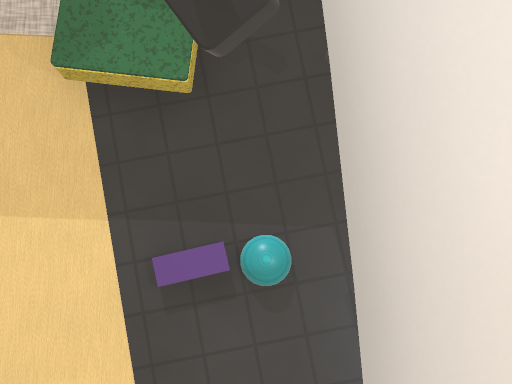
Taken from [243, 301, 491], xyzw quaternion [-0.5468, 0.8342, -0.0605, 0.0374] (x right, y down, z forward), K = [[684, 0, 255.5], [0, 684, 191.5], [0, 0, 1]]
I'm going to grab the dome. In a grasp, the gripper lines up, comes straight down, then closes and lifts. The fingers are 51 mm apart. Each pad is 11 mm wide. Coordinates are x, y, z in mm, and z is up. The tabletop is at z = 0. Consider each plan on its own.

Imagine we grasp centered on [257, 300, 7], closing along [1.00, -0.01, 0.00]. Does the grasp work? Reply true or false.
false

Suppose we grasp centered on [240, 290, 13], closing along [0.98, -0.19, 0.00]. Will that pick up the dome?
No.
